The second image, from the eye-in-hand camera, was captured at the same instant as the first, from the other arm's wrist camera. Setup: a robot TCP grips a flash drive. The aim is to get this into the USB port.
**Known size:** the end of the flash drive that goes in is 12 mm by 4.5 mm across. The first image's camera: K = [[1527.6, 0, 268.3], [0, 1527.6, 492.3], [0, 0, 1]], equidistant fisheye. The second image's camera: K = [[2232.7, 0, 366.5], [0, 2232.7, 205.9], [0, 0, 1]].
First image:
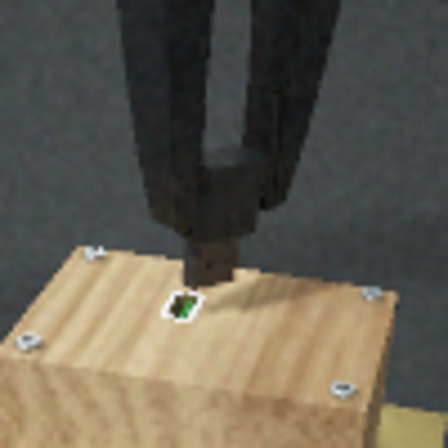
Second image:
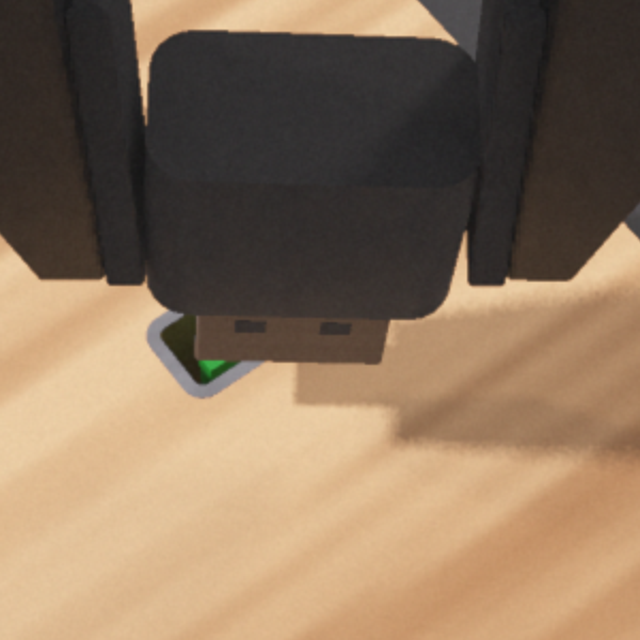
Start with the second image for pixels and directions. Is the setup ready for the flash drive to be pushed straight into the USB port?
Not yet. Tilt the flash drive's top 3° left and 2° away from the camera, pivoting on its tip. Twist it 37° counterclockwise, as seen from its top. Move the flash drive 2.3 mm left and 5.0 mm away from the camera. Then push it straight in.
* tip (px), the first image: (207, 282)
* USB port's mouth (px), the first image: (182, 306)
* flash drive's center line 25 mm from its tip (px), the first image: (223, 175)
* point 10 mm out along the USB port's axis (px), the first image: (185, 264)
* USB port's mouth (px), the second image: (254, 311)
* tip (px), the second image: (288, 332)
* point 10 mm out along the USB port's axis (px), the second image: (252, 240)
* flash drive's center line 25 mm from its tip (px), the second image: (310, 145)
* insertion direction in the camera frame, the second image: [-0.03, 0.50, 0.87]
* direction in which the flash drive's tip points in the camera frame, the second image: [-0.08, 0.46, 0.88]
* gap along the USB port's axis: 6.8 mm
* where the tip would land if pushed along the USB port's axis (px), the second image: (288, 377)
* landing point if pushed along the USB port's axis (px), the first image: (205, 311)

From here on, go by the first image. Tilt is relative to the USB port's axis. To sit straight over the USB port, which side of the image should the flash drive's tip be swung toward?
Right

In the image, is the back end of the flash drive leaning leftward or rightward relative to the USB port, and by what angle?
Rightward, 4°
